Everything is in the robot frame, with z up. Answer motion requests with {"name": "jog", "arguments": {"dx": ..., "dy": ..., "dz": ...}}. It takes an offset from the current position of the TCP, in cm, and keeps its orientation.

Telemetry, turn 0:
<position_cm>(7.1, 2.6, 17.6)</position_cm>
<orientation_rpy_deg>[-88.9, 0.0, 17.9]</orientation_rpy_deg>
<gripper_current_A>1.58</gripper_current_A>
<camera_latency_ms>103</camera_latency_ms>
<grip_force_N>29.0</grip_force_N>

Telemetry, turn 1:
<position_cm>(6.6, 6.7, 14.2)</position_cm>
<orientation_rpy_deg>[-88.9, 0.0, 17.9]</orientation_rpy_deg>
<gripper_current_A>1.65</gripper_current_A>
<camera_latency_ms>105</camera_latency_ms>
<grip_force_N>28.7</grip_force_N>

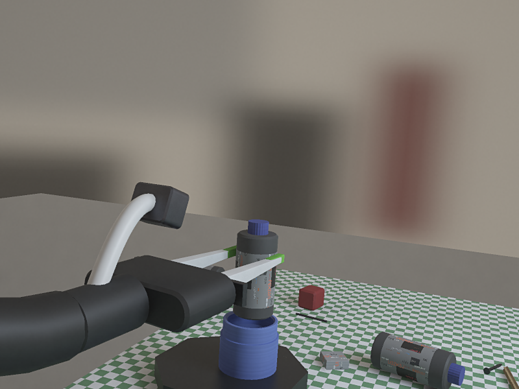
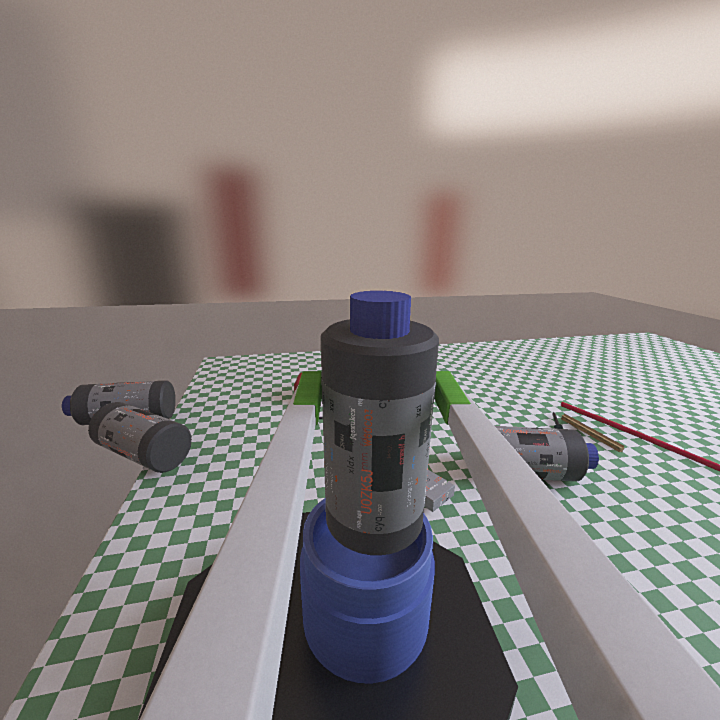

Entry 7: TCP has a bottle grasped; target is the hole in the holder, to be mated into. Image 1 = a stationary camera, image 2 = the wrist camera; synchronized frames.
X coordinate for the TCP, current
6.6
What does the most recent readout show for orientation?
[-88.9, 0.0, 17.9]
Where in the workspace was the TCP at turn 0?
(7.1, 2.6, 17.6)
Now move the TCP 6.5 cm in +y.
{"name": "jog", "arguments": {"dx": 0.0, "dy": 6.5, "dz": 0.0}}
